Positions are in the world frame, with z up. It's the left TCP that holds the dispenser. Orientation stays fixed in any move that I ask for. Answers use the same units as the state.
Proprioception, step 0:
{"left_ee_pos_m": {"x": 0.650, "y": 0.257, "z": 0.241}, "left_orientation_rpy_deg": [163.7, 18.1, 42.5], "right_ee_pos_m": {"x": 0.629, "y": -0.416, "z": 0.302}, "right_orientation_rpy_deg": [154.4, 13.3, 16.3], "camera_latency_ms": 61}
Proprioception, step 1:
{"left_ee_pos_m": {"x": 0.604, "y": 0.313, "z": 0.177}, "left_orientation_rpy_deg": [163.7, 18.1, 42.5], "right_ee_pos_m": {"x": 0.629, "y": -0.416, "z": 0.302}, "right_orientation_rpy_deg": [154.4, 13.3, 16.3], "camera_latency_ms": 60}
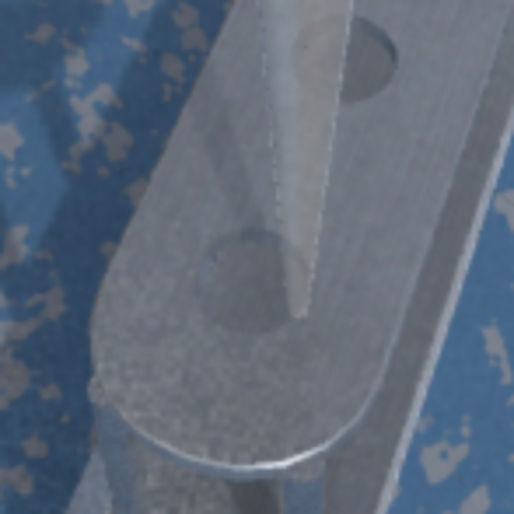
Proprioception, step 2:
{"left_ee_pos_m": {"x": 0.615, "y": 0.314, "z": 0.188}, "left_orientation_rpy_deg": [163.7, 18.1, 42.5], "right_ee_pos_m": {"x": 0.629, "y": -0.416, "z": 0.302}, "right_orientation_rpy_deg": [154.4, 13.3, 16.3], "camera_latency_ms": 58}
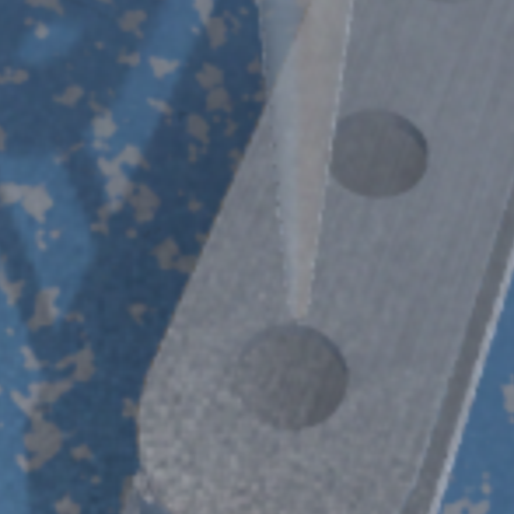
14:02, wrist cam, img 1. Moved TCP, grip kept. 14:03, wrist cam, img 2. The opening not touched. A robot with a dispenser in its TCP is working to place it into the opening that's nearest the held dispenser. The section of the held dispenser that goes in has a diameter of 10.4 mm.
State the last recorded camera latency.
58 ms
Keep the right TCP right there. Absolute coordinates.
{"x": 0.629, "y": -0.416, "z": 0.302}
